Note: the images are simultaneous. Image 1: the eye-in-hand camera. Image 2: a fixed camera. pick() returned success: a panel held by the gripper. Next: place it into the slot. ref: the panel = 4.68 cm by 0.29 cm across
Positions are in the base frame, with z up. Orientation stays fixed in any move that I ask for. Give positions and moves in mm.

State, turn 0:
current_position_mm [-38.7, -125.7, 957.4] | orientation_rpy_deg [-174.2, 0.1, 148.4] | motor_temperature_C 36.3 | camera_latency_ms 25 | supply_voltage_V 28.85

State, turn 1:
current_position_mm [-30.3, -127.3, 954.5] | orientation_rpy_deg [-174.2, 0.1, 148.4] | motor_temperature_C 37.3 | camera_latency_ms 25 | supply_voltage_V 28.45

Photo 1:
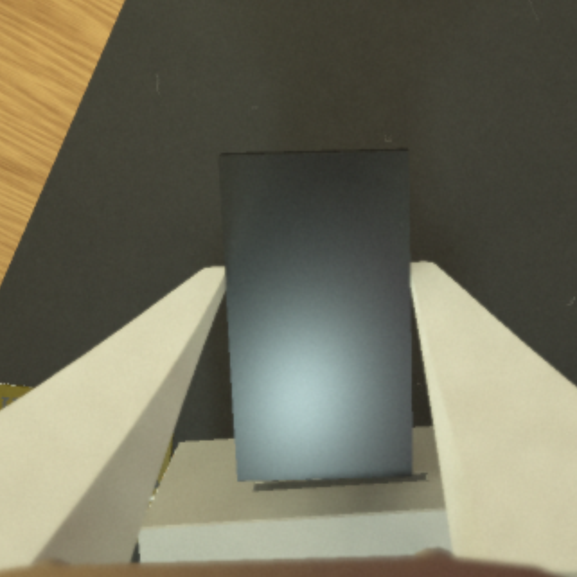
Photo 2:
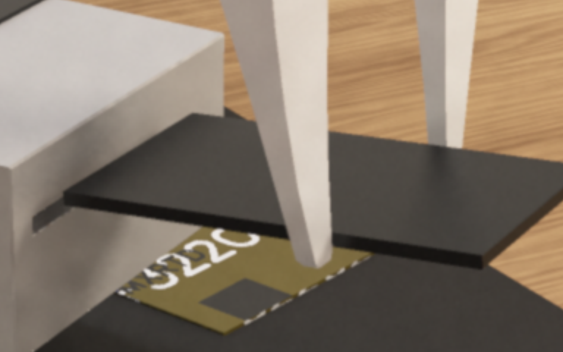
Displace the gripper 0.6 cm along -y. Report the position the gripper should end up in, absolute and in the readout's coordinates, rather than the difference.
[-30.3, -133.3, 954.5]
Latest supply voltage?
28.45 V
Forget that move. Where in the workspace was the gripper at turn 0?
[-38.7, -125.7, 957.4]
